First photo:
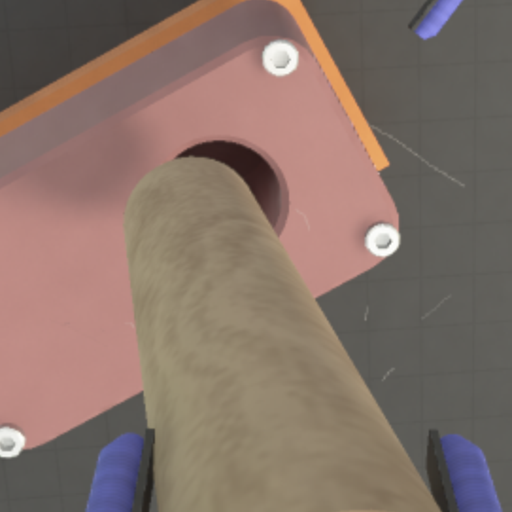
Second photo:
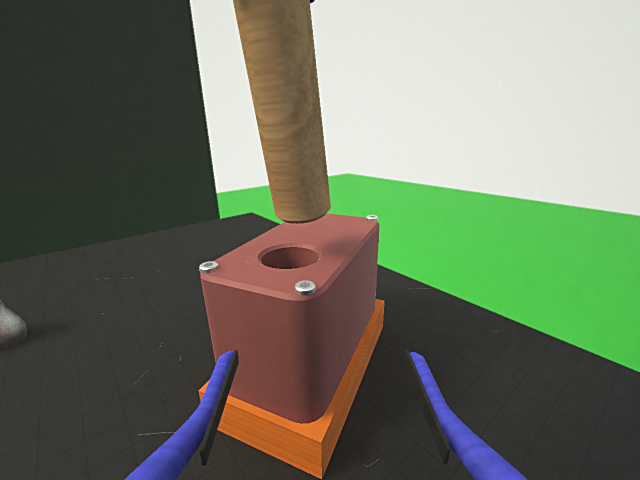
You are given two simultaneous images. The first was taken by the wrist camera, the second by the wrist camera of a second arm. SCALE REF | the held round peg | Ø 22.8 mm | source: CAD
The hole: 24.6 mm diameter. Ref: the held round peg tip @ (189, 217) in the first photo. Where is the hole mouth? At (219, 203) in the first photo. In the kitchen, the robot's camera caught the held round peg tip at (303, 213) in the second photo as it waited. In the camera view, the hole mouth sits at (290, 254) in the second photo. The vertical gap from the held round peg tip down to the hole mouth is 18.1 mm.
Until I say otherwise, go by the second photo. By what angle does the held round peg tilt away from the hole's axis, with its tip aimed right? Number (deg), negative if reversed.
6
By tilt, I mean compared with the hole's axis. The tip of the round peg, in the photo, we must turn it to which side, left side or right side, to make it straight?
left
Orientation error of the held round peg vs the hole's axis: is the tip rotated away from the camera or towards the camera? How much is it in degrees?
Away, 6°
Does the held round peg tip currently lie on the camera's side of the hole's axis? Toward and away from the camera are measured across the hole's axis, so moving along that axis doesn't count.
Yes
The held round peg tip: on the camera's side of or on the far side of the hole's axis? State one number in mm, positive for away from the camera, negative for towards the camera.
-0.9
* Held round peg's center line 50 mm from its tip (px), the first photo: (235, 351)
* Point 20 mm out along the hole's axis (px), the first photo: (218, 243)
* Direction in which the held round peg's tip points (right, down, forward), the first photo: [-0.21, -0.19, 0.96]
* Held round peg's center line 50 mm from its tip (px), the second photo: (282, 74)
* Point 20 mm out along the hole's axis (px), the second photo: (287, 209)
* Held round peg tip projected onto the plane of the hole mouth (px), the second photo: (305, 254)
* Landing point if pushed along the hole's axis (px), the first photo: (192, 183)
